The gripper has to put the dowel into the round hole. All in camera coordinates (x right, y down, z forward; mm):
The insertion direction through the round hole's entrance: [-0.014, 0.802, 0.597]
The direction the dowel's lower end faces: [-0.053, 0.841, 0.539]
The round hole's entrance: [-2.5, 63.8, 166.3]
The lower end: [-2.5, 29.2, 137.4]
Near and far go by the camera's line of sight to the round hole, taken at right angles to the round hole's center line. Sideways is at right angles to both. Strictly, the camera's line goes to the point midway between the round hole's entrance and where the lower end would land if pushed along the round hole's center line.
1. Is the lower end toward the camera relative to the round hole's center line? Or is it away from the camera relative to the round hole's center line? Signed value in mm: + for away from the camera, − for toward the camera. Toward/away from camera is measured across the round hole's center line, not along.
-2.5

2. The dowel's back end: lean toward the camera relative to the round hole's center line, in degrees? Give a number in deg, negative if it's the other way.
-4

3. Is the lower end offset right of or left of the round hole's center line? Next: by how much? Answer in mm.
Left, 0.6 mm

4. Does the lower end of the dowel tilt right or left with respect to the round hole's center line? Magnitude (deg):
Left, 2°
